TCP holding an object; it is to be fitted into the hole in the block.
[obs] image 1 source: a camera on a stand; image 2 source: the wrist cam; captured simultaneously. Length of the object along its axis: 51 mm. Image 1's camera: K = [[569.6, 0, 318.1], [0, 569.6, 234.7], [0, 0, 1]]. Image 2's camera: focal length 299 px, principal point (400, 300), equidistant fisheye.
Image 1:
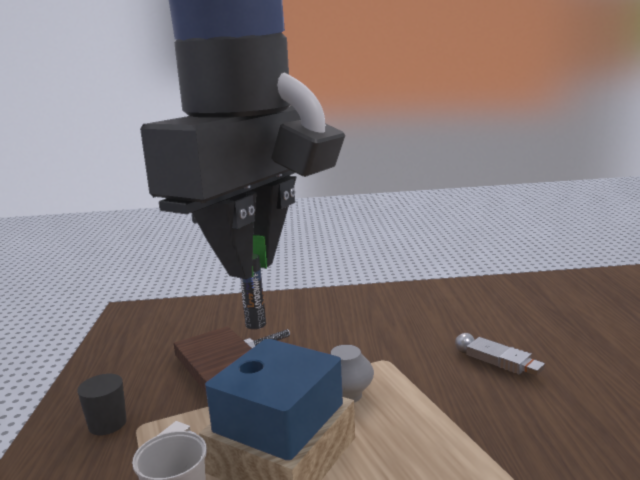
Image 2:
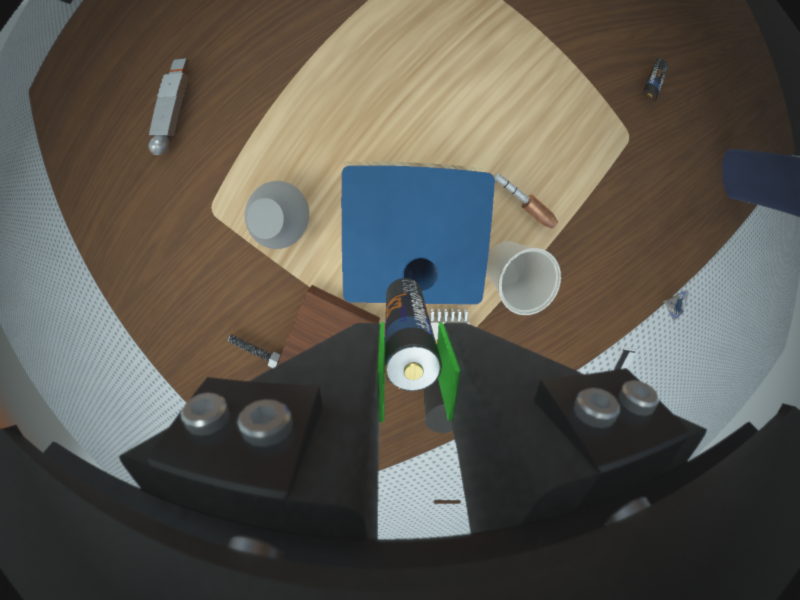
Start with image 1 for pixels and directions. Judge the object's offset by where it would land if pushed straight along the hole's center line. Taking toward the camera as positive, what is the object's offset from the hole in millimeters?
-7 mm
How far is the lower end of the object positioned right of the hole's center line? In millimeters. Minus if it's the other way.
6
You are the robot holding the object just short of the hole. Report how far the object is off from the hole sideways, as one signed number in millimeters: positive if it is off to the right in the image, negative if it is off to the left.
+6 mm
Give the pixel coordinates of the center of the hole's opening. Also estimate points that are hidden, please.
(251, 366)
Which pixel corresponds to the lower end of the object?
(256, 325)
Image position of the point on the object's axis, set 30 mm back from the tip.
(251, 284)
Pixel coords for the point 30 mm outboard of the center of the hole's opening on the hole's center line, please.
(247, 327)
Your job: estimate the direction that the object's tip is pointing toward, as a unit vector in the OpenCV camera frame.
[0.06, 0.95, 0.30]
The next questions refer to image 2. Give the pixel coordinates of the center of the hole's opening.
(421, 275)
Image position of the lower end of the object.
(404, 294)
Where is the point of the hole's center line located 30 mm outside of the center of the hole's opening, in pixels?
(428, 297)
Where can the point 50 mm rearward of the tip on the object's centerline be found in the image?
(413, 369)
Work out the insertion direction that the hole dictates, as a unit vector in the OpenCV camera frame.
[-0.03, -0.37, 0.93]
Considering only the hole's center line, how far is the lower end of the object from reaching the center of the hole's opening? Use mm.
27 mm
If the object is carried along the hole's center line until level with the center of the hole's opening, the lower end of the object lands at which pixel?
(401, 274)
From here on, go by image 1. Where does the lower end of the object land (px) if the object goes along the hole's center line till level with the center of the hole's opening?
(259, 359)
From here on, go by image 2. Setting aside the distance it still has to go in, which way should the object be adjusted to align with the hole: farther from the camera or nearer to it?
Farther
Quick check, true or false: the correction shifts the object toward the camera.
False
